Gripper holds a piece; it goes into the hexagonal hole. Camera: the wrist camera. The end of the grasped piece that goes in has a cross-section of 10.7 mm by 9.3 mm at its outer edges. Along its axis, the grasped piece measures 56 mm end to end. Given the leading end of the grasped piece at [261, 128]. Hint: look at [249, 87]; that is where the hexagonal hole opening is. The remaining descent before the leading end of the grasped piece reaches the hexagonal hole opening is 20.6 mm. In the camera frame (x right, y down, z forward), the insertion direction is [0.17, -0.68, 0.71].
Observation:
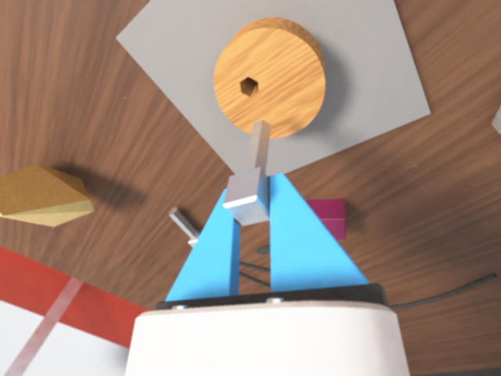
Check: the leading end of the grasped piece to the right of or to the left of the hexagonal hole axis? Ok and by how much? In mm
13.6 mm right

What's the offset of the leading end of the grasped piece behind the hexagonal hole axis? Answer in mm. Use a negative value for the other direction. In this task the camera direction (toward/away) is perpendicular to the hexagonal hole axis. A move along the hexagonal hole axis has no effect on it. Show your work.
Tip at [261, 128], hexagonal hole at [249, 87]
Gap along the axis ≈ 20.6 mm
Pushed straight in, it lands at [267, 109]
Its miss has a component of 14.3 px away from the viewer
Scale that way ≈ 1.66 px/mm
Offset = 14.3 / 1.66 = 8.6 mm
=> 8.6

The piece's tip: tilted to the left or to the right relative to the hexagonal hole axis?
left

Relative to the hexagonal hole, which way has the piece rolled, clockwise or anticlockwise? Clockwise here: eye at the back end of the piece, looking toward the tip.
clockwise

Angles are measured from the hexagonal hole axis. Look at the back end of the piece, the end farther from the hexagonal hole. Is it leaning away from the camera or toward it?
Away
